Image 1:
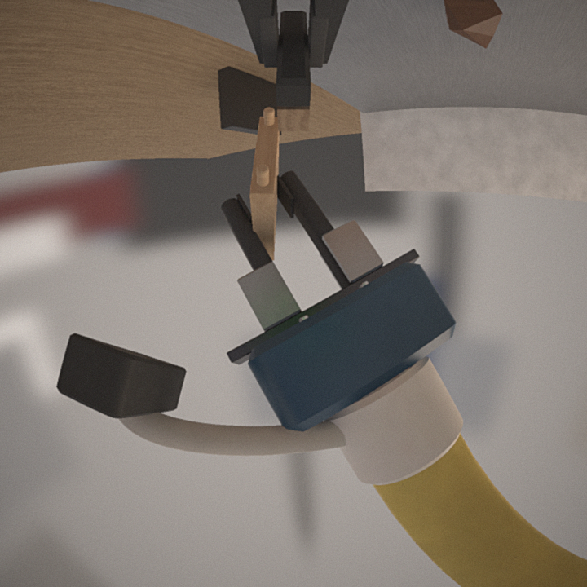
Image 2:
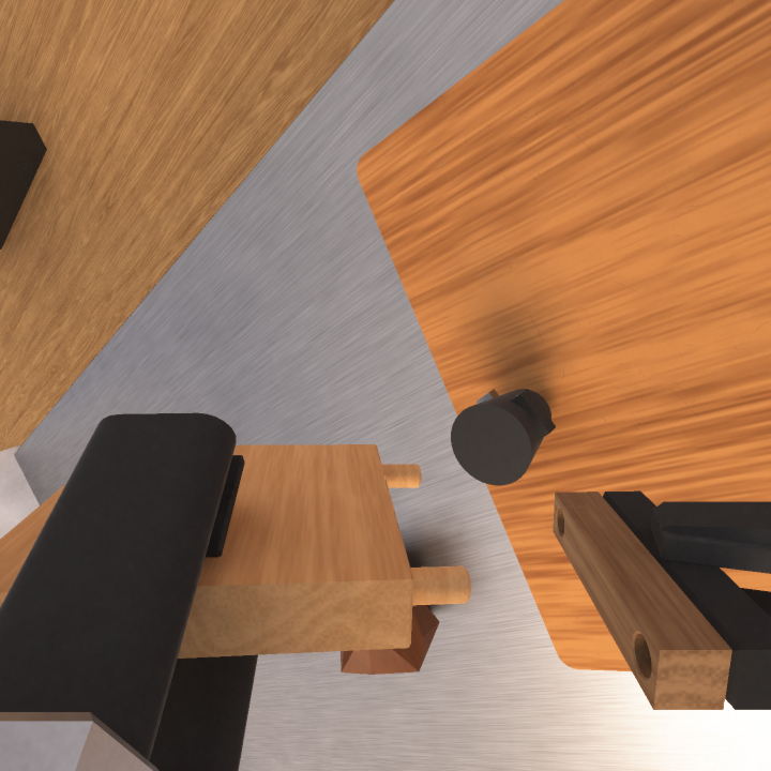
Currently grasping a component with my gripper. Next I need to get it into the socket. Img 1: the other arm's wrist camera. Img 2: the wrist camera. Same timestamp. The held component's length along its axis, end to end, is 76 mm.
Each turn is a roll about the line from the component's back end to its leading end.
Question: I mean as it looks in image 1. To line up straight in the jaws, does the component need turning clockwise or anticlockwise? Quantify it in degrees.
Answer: 30° anticlockwise
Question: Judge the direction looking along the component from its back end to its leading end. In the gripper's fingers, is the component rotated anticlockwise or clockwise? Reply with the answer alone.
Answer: Anticlockwise
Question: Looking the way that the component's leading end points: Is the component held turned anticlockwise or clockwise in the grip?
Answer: Anticlockwise
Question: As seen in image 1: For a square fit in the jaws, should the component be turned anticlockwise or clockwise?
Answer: Anticlockwise
